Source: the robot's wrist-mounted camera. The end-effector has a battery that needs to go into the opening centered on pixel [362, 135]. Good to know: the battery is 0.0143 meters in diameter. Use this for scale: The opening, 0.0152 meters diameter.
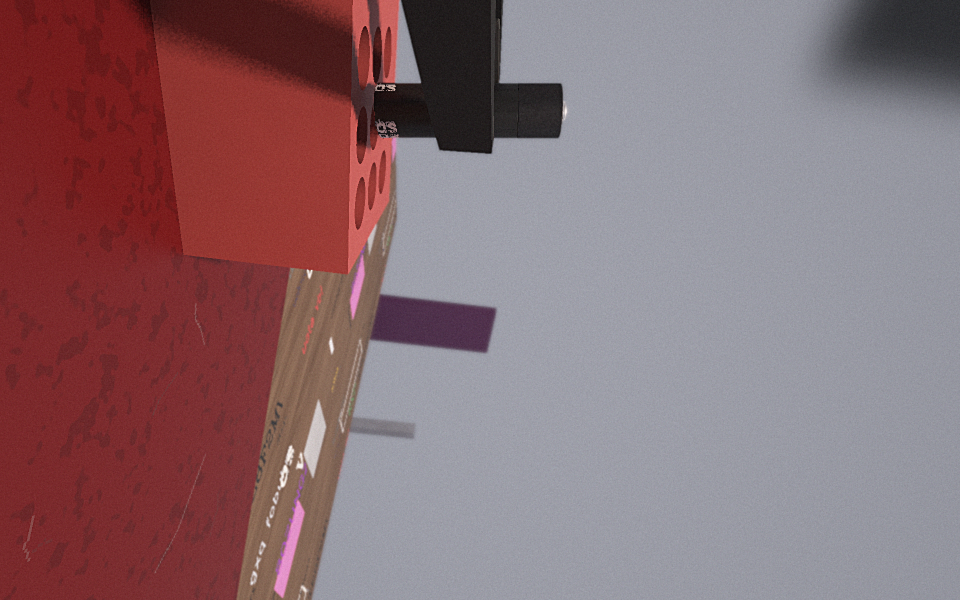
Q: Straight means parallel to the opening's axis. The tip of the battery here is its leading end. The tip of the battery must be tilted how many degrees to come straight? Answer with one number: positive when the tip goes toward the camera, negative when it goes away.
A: +3°

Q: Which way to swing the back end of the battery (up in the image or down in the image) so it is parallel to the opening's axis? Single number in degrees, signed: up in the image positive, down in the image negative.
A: -7

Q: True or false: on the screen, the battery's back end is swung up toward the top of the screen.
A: True

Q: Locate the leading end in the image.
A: [378, 110]

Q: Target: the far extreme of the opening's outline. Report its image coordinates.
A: [367, 135]

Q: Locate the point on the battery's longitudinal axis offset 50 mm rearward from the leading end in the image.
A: [560, 111]

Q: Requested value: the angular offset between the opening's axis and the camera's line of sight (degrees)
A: 79°

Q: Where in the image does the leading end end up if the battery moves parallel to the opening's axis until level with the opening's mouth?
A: [366, 109]

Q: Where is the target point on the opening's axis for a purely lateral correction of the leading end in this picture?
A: [374, 137]

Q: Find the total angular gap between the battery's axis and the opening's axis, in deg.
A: 8°
